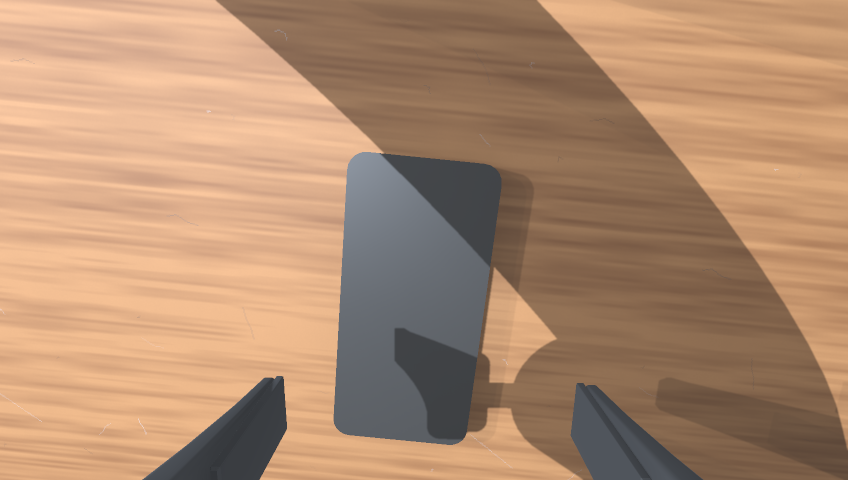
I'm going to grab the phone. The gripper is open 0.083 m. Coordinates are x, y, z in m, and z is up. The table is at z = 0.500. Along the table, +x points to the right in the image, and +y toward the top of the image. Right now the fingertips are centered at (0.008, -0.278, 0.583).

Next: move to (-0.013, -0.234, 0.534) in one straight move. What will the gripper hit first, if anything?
Nothing

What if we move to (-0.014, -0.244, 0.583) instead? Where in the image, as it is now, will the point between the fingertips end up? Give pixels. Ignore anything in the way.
(350, 292)

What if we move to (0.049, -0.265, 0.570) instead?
(561, 344)

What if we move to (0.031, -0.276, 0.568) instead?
(499, 371)

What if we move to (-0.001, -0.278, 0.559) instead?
(405, 361)

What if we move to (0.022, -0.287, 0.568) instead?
(471, 400)

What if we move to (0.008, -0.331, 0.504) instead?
(428, 396)

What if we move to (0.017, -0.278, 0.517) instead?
(449, 314)
